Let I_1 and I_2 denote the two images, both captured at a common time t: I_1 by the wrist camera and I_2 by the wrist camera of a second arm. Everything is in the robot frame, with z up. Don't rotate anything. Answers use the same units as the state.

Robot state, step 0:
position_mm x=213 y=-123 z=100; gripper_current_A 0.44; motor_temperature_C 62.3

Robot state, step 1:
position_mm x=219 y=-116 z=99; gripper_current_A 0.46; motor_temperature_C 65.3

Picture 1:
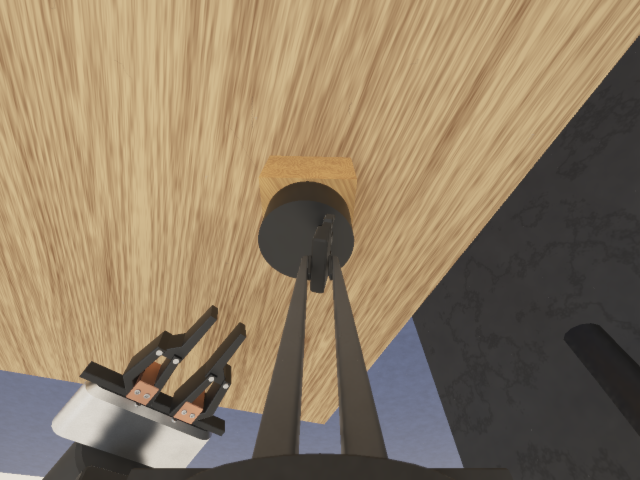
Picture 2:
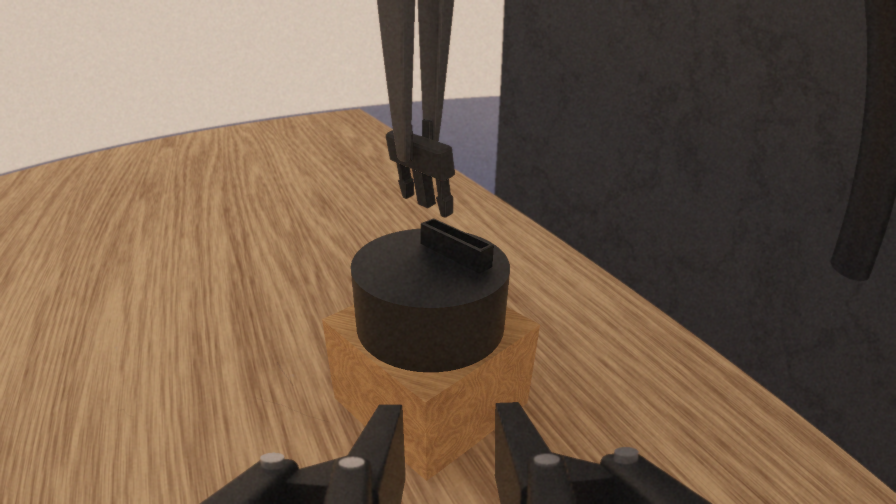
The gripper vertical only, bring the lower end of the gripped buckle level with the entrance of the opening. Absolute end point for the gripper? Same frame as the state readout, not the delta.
x=219 y=-116 z=93

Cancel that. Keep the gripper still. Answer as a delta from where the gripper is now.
x=0 y=0 z=0

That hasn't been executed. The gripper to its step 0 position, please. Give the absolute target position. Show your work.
Now at x=219 y=-116 z=99
Move by x=-6 y=-7 z=1
x: 219 - 6 = 213
y: -116 - 7 = -123
z: 99 + 1 = 100
Final answer: x=213 y=-123 z=100
